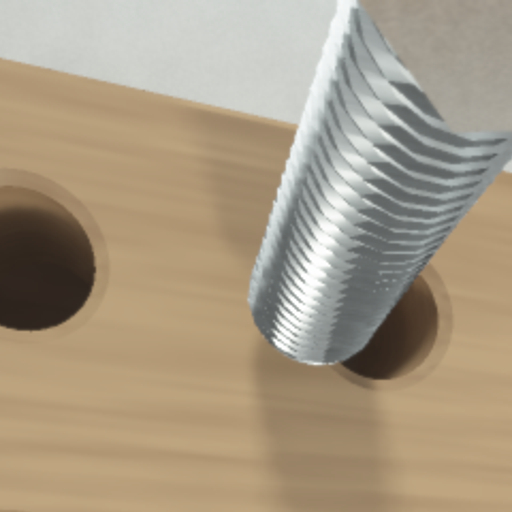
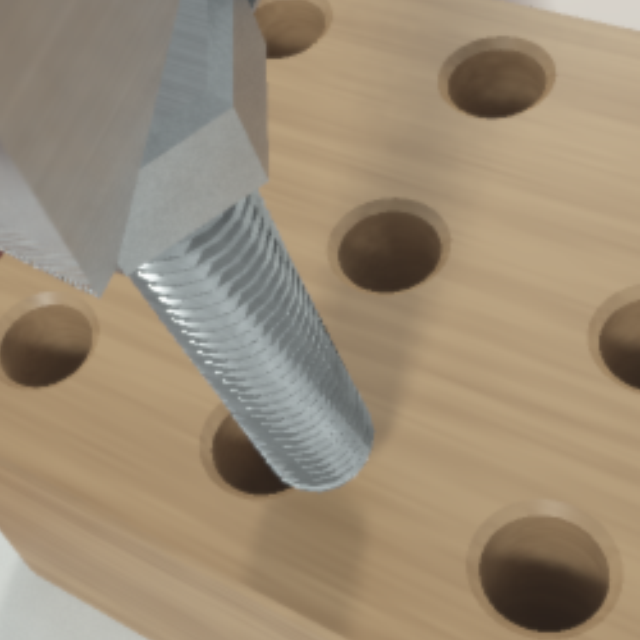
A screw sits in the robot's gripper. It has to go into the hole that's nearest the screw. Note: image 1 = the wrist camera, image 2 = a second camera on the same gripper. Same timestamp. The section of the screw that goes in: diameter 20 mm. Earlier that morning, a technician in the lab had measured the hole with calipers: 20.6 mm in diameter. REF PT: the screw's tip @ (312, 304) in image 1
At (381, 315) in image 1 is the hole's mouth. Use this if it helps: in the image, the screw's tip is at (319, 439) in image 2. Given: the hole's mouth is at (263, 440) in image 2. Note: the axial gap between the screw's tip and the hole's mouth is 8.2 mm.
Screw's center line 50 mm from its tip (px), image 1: (385, 168)
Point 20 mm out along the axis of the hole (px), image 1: (412, 299)
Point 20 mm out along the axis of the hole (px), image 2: (242, 384)
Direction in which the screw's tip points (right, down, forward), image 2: [0.34, 0.45, 0.83]
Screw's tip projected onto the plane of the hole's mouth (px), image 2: (326, 461)
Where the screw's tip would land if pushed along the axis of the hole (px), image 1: (304, 310)
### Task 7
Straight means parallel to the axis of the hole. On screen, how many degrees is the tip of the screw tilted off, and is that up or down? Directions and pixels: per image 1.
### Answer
9.4°, down
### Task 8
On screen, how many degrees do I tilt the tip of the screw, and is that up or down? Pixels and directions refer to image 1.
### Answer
9.4°, up
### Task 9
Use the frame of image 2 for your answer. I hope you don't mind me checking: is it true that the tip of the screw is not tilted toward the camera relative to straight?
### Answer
Yes
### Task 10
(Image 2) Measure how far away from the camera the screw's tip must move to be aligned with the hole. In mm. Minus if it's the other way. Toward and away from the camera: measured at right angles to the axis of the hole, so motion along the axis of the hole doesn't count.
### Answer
8
